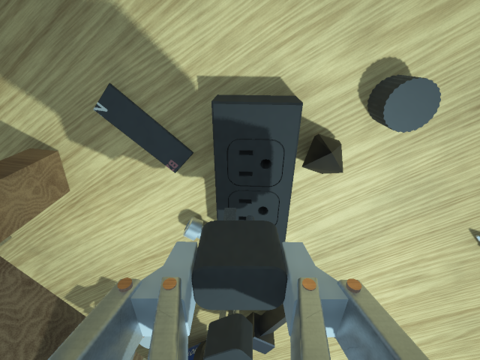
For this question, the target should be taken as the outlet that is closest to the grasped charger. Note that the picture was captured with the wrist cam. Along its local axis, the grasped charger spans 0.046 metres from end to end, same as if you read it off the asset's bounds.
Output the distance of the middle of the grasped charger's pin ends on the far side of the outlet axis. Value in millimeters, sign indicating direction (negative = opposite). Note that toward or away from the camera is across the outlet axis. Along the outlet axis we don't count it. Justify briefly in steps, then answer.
Tip at [239, 217], outlet at [253, 210]
Gap along the axis ≈ 11.1 mm
Pushed straight in, it lands at [240, 206]
Its miss has a component of 3.3 px toward the camera
Scale that way ≈ 1.36 px/mm
Offset = 3.3 / 1.36 = 2.4 mm
Answer: -2.4
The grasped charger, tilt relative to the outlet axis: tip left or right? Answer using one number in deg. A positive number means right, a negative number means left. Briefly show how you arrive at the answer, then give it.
Tip at [239, 217]
30 mm back along its center line: [239, 258]
If it were straight, that would be at [236, 258]
The difference has a component of 3.1 px right
At about 2.22 px/mm, that's 3.1 / 2.22 = 1.4 mm
Its rear end leans asin(1.4 / 30) = 3° that way, so its tip points left
Answer: -3
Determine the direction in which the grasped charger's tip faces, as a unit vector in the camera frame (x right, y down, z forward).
[0.00, -0.46, 0.89]
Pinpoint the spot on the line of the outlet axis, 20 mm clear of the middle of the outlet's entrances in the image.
[253, 232]
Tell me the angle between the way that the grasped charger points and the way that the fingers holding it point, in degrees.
0 deg
